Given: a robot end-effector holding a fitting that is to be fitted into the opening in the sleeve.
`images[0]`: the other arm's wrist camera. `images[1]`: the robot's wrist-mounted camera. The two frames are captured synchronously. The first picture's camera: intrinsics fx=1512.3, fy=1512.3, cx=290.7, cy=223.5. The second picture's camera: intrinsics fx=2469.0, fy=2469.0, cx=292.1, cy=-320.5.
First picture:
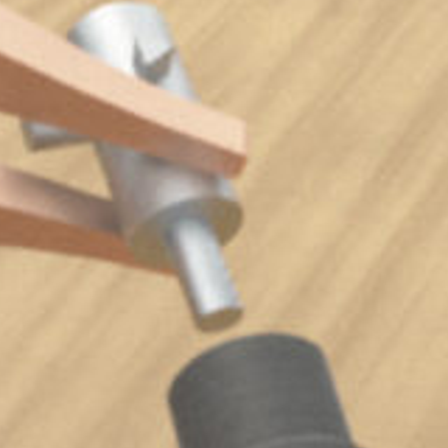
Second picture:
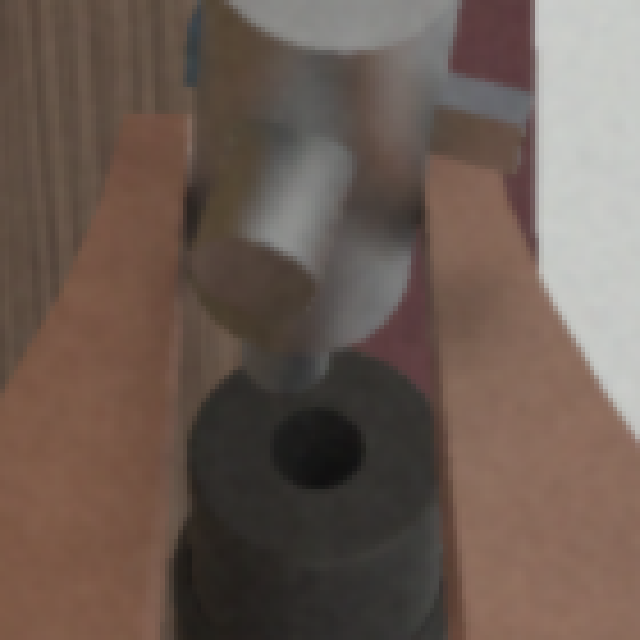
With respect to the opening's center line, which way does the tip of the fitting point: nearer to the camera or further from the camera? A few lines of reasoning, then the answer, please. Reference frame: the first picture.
Tip at [220, 320]
30 mm back along its center line: [143, 117]
If it were straight, that would be at [166, 130]
The difference has a component of 20.2 px nearer to the camera
At about 5.5 px/mm, that's 20.2 / 5.5 = 3.7 mm
Its back end leans asin(3.7 / 30) = 7° that way, so its tip points further from the camera
Answer: Further

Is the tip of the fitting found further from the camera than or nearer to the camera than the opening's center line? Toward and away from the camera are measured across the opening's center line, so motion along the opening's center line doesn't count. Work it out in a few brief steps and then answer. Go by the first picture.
The first picture: tip at [220, 320], opening at [247, 380]
The second picture: tip at [284, 356], opening at [317, 448]
Let g be the gap along the axis, d the offset away from the first picture's camera, and s the offset to the right in the first picture
s ≈ -1.0 mm
In the first picture it looks 7.3 mm out along the axis: 0.84 g - 0.54 d = 7.3
In the second picture it looks -2.2 mm across the axis (right is positive): -0.87 d + 0.49 s = -2.2
Solving: g = 10.0 mm, d = 2.0 mm
Answer: Further

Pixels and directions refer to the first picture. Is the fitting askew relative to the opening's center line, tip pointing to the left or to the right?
Right
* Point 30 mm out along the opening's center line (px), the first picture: [188, 176]
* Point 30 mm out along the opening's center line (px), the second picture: [319, 149]
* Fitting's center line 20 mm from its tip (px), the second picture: [306, 184]
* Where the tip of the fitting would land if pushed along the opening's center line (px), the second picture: [284, 446]
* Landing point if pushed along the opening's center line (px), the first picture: [240, 392]

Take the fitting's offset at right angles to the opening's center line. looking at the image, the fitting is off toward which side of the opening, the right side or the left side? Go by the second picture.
the left side
